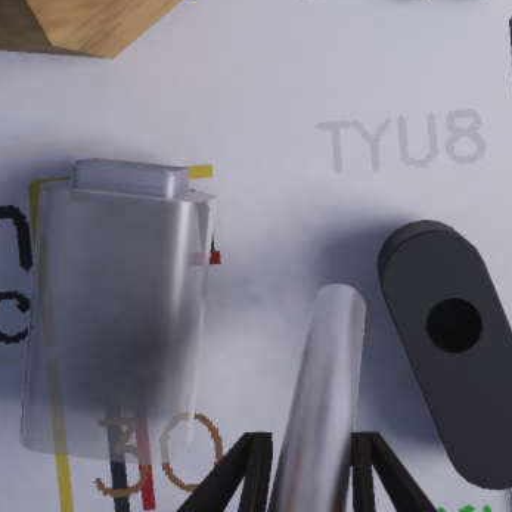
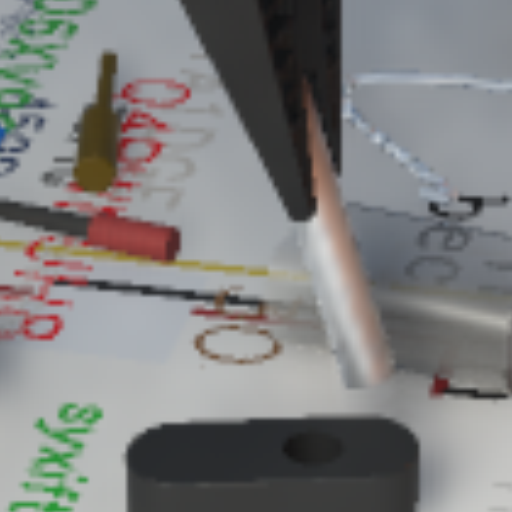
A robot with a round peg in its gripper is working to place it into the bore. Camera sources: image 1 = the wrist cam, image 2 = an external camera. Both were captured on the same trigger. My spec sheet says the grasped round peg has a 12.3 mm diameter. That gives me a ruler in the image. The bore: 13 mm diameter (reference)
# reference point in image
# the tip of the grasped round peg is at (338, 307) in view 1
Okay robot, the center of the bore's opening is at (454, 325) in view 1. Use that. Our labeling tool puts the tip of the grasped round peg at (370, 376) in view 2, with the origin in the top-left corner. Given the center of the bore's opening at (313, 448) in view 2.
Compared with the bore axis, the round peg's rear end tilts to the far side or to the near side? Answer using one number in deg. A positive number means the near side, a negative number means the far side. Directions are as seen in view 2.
-11
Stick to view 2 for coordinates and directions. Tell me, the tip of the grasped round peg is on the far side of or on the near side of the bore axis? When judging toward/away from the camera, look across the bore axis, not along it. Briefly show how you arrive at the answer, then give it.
View 2: tip at (370, 376), bore at (313, 448)
View 1: tip at (338, 307), bore at (454, 325)
Let g be the gap along the axis, d the offset away from view 2's camera, and s the offset to the right in view 2
s ≈ 12.4 mm
In view 2 it looks 15.9 mm out along the axis: 0.83 g + 0.56 d - 0.01 s = 15.9
In view 1 it looks -20.4 mm across the axis (right is positive): -0.97 d + 0.25 s = -20.4
Solving: g = 3.0 mm, d = 24.2 mm
Answer: Far side
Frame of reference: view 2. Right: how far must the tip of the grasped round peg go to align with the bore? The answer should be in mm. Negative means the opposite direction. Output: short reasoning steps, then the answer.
Tip at (370, 376), bore at (313, 448)
Gap along the axis ≈ 3.0 mm
Pushed straight in, it lands at (369, 388)
Its miss has a component of 56.4 px right
Scale that way ≈ 4.55 px/mm
Offset = 56.4 / 4.55 = 12.4 mm
Answer: -12.4
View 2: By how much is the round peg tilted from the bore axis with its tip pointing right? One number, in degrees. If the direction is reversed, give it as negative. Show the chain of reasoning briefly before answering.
Tip at (370, 376)
30 mm back along its center line: (331, 253)
If it were straight, that would be at (371, 259)
The difference has a component of 39.9 px left
At about 4.58 px/mm, that's 39.9 / 4.58 = 8.7 mm
Its rear end leans asin(8.7 / 30) = 17° that way, so its tip points right
Answer: 17
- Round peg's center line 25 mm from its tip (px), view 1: (328, 377)
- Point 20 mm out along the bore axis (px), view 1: (470, 352)
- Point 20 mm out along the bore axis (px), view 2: (313, 369)
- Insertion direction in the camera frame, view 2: [0.04, 0.86, 0.51]
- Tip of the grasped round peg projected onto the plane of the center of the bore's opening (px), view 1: (338, 303)
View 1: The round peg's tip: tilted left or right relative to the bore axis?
Right
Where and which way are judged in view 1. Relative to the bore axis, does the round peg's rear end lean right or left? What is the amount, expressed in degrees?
11° left
